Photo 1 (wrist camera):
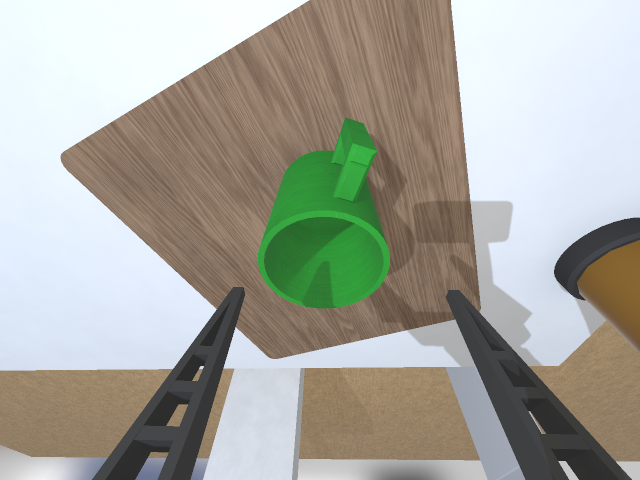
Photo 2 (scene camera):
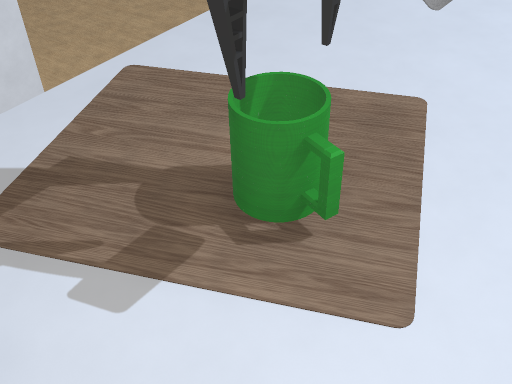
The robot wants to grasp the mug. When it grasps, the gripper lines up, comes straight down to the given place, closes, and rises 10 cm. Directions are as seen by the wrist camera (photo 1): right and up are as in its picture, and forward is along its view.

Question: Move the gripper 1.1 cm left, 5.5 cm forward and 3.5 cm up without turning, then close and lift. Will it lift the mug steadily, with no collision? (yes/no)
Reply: yes

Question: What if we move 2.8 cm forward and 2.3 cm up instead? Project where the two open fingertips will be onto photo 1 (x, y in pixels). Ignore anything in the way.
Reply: (259, 239) and (421, 241)

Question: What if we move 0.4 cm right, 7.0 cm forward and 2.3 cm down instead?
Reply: (278, 303) and (402, 305)

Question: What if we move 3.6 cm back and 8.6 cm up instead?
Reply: (208, 24) and (508, 24)

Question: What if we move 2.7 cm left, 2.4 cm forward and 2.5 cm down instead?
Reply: (207, 328) and (373, 330)
